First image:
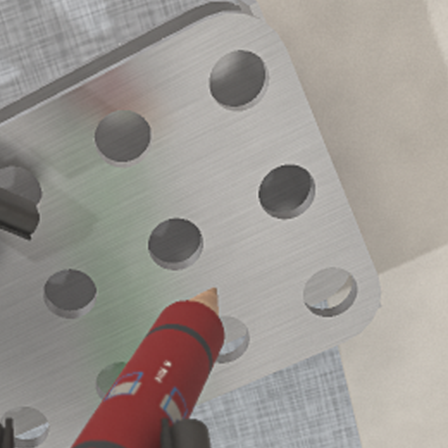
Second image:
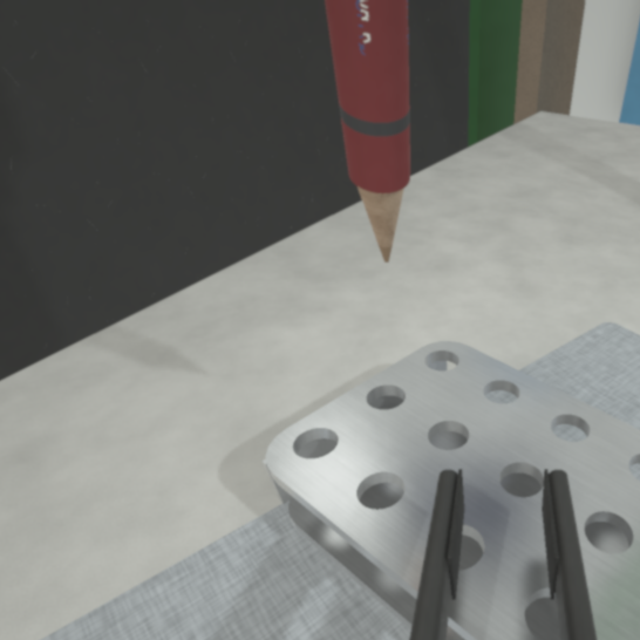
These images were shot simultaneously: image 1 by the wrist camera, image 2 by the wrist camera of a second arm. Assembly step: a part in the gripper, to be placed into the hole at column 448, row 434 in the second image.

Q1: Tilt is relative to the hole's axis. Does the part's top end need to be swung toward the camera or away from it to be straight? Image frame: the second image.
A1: The top end needs to be swung away from the camera.
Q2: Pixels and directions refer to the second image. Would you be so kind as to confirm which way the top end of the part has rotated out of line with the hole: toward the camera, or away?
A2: Toward
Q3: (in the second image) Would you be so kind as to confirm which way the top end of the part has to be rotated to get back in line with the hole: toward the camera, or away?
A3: Away
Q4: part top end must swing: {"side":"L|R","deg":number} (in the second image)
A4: {"side":"L","deg":3}
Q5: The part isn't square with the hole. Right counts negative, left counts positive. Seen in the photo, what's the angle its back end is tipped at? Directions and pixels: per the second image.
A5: -3°
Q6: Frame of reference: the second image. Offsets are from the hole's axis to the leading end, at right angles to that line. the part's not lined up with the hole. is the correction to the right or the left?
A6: to the right
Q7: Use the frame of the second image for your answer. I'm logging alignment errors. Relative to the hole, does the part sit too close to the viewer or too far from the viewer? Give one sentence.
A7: It sits too close to the viewer.
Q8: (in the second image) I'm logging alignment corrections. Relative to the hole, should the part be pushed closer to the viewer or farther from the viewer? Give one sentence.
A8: It should be pushed farther from the viewer.
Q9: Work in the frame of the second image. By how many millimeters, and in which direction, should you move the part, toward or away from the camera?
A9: 4.2 mm away from the camera
